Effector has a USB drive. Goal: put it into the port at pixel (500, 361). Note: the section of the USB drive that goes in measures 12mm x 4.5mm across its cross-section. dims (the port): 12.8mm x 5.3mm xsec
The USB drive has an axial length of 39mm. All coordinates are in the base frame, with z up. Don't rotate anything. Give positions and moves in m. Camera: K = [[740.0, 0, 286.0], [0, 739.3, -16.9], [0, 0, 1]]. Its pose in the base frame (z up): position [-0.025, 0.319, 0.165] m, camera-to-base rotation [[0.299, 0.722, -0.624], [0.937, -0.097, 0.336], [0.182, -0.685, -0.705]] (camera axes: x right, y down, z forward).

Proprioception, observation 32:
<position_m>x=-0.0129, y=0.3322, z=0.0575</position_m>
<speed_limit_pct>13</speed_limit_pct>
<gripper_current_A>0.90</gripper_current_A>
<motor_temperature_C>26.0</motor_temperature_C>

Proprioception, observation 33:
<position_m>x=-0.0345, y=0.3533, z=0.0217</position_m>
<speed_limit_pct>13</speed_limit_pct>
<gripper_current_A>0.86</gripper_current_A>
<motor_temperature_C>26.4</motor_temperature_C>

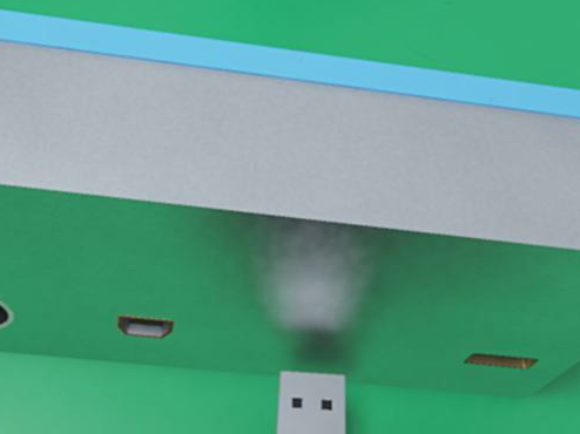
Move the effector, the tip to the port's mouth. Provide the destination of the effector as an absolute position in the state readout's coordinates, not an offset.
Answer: x=-0.0272, y=0.3892, z=0.0257
